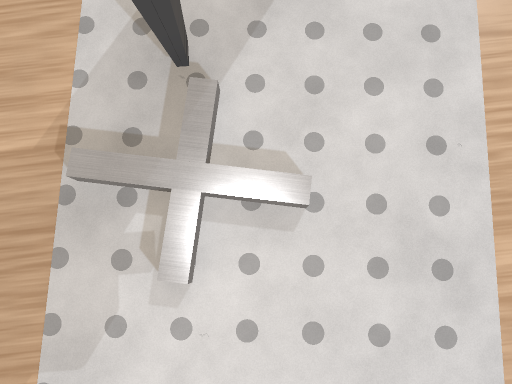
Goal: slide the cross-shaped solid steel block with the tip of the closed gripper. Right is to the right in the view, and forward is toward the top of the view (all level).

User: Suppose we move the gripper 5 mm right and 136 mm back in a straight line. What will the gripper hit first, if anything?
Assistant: The cross-shaped solid steel block
